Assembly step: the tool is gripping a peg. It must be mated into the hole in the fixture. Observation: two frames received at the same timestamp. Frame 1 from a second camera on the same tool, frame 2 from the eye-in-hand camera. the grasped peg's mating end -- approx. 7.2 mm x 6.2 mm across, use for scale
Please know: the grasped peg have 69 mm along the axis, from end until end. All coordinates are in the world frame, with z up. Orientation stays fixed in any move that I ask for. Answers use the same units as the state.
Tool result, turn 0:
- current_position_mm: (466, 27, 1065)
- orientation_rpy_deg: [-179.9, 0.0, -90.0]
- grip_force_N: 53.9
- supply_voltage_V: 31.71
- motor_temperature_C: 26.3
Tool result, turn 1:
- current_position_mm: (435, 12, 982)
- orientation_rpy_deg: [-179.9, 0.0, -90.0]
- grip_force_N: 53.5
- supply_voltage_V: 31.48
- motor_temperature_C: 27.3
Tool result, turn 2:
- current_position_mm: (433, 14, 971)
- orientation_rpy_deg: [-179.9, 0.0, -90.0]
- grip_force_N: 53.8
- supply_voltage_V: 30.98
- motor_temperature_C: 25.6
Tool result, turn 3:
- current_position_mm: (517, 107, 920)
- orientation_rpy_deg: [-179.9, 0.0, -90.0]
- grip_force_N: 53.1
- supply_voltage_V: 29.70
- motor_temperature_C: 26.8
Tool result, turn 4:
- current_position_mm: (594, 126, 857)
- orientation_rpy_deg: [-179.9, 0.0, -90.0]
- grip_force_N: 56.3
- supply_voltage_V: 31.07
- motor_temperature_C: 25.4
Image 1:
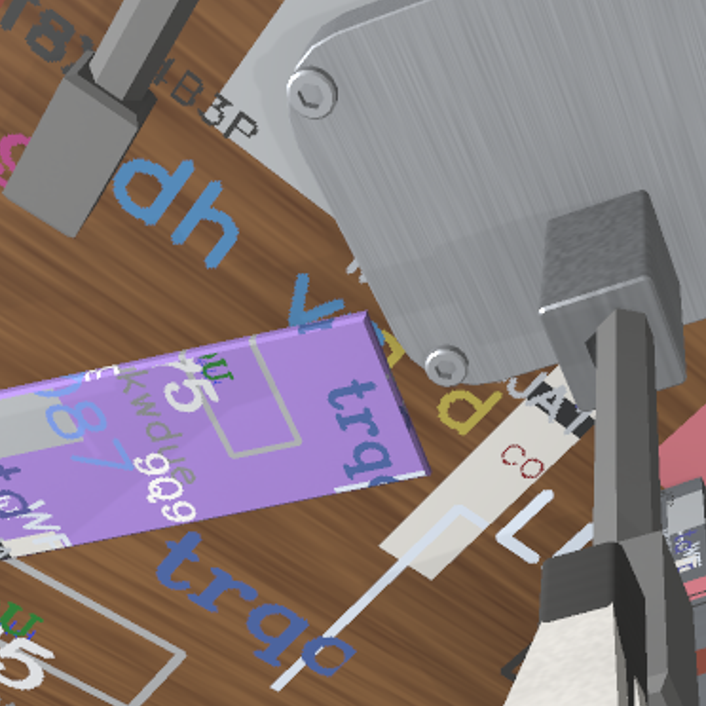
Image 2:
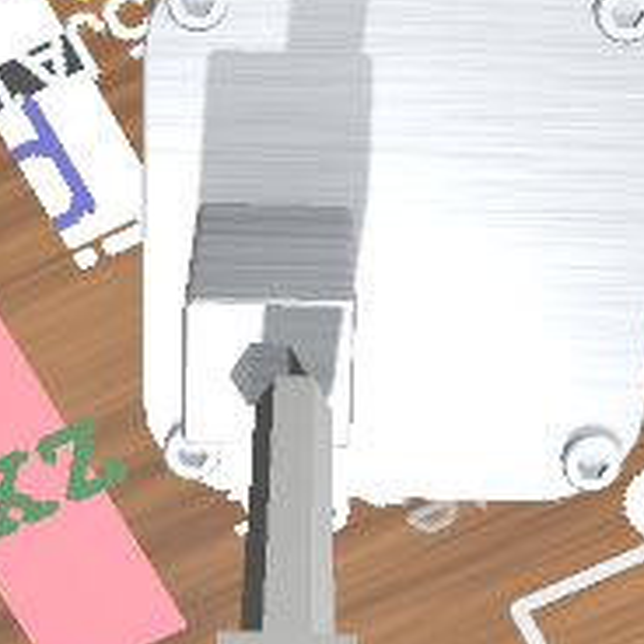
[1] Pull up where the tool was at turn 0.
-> (466, 27, 1065)
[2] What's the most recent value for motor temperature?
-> 25.4 C
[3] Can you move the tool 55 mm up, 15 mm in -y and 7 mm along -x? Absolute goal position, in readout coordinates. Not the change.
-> (587, 111, 912)
